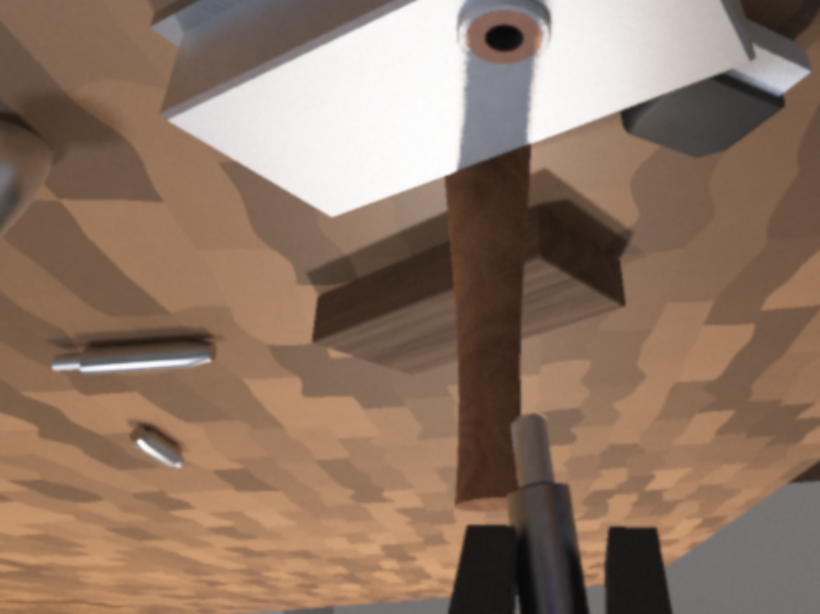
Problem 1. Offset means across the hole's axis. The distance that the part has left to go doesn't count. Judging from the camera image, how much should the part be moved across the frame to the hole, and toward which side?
1.5 mm toward the left
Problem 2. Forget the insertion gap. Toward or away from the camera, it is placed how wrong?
Too far away from the camera
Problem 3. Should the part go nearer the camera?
Yes
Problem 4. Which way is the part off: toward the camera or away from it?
Away from the camera, 38.5 mm.
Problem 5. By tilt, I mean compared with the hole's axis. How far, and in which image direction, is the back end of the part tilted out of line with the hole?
6° to the right
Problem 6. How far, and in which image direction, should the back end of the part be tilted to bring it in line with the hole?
6° to the left
